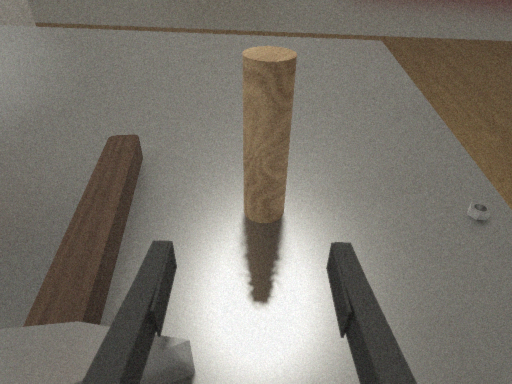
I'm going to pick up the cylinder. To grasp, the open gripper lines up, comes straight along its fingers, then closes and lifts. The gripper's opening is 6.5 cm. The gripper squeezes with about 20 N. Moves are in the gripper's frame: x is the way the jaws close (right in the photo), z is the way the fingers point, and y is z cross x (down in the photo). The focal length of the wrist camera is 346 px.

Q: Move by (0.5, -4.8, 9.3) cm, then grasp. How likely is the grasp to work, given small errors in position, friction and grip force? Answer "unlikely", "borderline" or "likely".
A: borderline

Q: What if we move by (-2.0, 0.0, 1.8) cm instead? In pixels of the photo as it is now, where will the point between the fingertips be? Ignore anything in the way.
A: (209, 225)

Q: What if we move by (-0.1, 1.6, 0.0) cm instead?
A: (248, 278)

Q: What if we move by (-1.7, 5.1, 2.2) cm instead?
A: (221, 287)

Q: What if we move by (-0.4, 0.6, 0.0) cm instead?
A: (243, 264)

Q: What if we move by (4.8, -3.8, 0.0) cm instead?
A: (387, 182)

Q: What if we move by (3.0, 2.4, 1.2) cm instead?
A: (312, 270)

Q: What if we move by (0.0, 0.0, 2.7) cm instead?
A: (252, 213)
